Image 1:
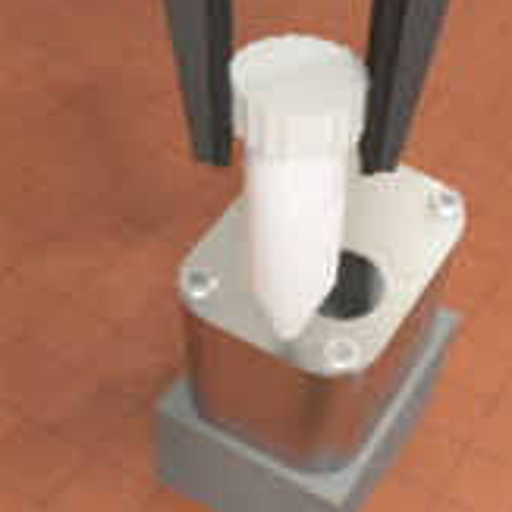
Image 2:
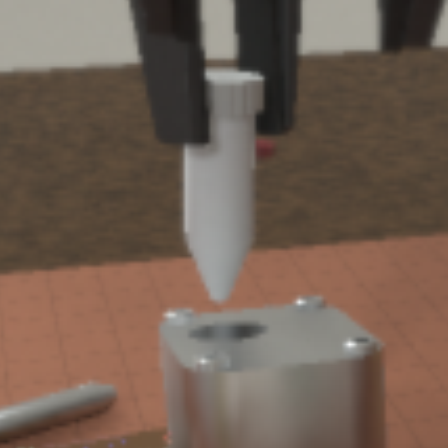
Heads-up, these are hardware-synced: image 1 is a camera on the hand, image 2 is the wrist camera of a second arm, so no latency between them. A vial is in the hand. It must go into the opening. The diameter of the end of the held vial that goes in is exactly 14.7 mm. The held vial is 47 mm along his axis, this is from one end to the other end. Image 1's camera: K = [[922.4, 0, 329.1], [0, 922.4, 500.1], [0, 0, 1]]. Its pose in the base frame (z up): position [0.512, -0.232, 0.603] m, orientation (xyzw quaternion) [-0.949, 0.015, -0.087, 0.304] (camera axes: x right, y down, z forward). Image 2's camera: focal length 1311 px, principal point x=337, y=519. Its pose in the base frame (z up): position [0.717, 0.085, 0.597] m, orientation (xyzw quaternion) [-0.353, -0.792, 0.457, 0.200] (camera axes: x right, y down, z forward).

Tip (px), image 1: x=287, y=331
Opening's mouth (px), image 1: x=340, y=283
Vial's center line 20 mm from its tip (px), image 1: x=291, y=237
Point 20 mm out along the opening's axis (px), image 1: x=351, y=201
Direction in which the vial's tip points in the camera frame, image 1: [-0.07, 0.56, 0.82]
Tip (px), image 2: x=219, y=299
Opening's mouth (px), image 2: x=228, y=331
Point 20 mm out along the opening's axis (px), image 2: x=220, y=234
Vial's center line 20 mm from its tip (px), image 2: x=219, y=206
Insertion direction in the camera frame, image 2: [0.05, 0.93, 0.36]
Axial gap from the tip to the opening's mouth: 4 mm
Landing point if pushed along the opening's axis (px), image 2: x=220, y=314
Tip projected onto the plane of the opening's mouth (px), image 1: x=286, y=343

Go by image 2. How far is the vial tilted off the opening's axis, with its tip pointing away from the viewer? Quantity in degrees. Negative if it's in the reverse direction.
5

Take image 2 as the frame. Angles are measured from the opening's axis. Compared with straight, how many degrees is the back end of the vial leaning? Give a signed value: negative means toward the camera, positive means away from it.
-5°

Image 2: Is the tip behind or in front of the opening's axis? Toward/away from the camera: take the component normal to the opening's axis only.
Behind

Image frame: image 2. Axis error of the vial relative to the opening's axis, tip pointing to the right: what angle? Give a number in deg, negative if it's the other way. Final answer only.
-4

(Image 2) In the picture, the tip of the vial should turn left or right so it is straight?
right

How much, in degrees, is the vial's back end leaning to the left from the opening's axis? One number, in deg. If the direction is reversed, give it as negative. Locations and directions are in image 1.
1

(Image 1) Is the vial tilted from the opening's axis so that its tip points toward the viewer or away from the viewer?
Toward
